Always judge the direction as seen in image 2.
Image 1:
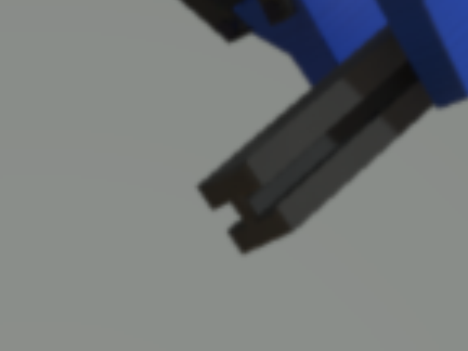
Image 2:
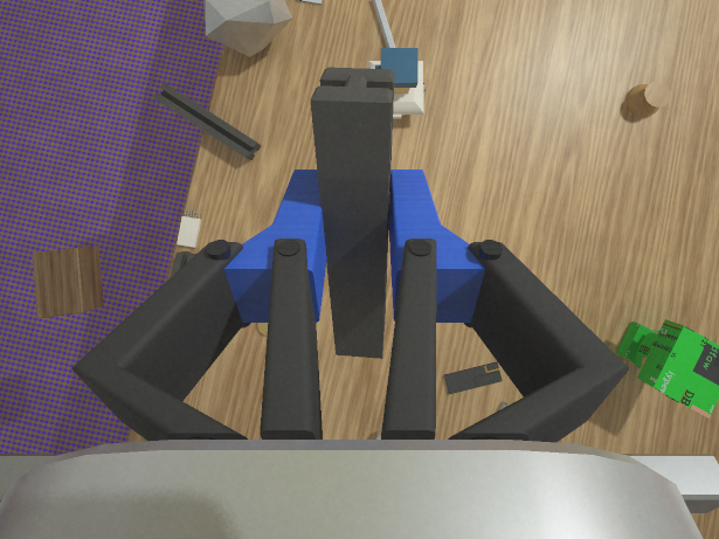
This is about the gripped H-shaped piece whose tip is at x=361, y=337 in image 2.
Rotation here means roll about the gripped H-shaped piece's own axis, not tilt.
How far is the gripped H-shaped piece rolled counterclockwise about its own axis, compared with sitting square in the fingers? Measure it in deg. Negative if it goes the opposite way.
-5.0

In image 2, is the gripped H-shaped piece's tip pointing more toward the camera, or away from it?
Away
